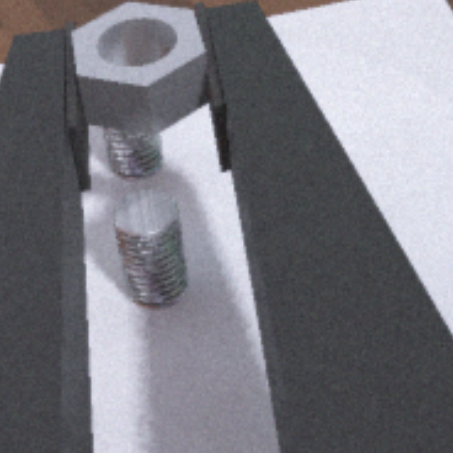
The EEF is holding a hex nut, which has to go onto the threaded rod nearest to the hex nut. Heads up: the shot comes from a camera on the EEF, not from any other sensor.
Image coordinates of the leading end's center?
(145, 92)
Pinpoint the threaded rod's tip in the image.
(144, 210)
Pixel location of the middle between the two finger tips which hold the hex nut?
(139, 45)
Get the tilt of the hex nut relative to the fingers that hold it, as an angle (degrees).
90°
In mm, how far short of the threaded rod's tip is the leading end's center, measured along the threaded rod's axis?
25.5 mm
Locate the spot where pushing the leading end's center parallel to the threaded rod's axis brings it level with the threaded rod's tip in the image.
(165, 224)
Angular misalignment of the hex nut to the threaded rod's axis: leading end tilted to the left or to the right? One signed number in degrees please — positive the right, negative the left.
0
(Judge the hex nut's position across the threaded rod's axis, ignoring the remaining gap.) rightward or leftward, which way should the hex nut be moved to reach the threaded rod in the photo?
leftward
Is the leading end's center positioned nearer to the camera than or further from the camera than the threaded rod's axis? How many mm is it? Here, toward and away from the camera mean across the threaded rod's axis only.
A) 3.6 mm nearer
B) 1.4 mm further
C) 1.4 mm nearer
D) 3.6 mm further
A
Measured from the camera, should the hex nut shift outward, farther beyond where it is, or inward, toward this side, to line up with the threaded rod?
Outward
